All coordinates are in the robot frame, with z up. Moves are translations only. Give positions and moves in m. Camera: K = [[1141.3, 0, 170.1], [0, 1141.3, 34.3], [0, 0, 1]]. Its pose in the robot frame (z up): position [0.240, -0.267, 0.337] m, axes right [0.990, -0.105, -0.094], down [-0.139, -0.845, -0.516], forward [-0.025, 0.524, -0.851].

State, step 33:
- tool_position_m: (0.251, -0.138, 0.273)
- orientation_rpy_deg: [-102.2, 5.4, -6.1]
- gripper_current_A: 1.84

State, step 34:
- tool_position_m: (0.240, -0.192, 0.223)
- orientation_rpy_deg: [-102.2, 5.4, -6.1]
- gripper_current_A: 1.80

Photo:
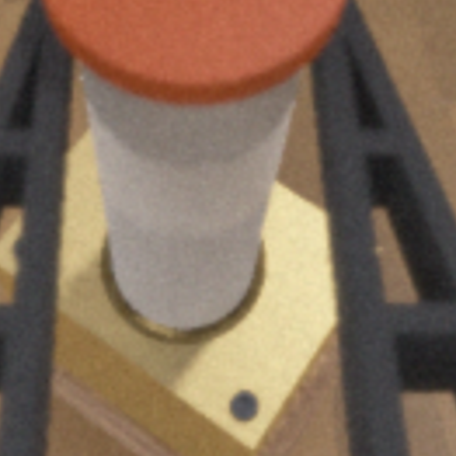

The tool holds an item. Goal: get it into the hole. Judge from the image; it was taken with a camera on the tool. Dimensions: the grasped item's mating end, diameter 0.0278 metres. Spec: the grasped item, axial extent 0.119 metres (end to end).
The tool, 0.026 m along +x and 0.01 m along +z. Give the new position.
(0.266, -0.192, 0.233)
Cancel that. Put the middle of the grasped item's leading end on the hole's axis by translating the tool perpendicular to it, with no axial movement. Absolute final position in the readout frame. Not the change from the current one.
(0.240, -0.192, 0.223)
